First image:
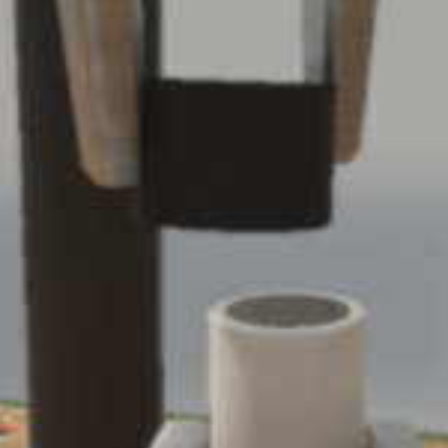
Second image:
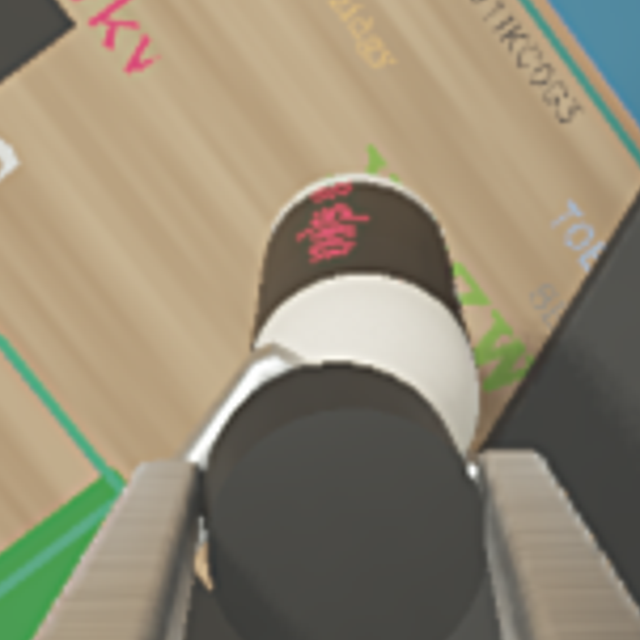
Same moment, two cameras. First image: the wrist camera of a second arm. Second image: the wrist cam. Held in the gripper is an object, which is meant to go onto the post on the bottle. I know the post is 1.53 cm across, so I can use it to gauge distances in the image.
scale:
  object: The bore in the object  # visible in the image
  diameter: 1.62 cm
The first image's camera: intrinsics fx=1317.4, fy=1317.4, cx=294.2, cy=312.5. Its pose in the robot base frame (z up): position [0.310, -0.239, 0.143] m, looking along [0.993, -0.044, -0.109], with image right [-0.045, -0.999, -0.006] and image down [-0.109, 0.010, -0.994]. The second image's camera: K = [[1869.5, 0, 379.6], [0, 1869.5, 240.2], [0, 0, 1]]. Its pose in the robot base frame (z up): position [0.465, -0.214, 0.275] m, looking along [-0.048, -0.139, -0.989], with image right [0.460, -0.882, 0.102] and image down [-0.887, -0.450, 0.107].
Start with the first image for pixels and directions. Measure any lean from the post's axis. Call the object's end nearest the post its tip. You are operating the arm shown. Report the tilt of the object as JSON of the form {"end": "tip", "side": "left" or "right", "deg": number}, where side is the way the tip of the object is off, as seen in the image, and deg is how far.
{"end": "tip", "side": "left", "deg": 2}
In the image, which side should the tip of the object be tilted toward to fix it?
Right
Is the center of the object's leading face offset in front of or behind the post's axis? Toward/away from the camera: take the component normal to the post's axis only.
Behind
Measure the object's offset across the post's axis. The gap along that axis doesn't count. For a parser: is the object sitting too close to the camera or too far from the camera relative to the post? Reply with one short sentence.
It is too far from the camera.
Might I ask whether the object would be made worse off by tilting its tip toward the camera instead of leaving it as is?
Yes
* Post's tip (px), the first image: (287, 310)
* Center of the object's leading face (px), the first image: (233, 221)
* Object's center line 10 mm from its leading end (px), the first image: (236, 119)
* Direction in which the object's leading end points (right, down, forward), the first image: [-0.03, 0.98, 0.17]
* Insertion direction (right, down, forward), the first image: [0.00, 0.96, 0.27]
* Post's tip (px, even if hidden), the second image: (368, 513)
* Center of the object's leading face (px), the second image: (332, 484)
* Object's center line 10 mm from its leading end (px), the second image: (343, 528)
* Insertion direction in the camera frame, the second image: [-0.02, -0.25, 0.97]
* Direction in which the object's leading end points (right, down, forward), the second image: [-0.10, -0.18, 0.98]
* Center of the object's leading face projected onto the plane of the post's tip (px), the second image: (332, 446)
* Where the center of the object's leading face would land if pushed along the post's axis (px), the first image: (234, 300)
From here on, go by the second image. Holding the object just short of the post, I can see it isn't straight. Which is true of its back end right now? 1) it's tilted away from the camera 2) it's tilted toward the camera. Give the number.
2
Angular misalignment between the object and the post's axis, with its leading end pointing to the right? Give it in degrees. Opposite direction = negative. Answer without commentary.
-5
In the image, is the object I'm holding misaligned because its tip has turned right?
No
